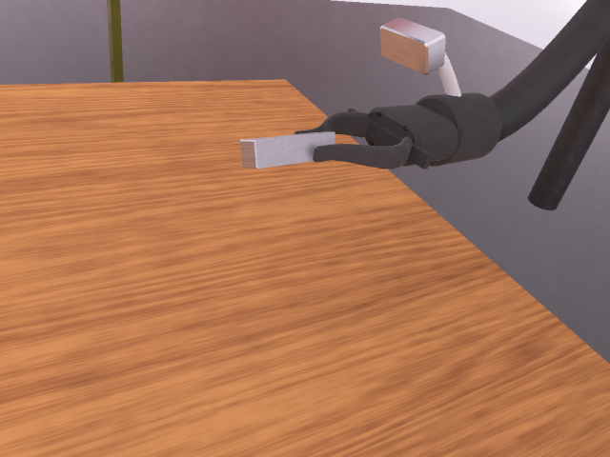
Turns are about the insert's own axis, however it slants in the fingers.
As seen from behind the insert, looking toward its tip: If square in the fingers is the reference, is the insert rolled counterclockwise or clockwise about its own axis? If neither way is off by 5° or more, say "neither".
clockwise
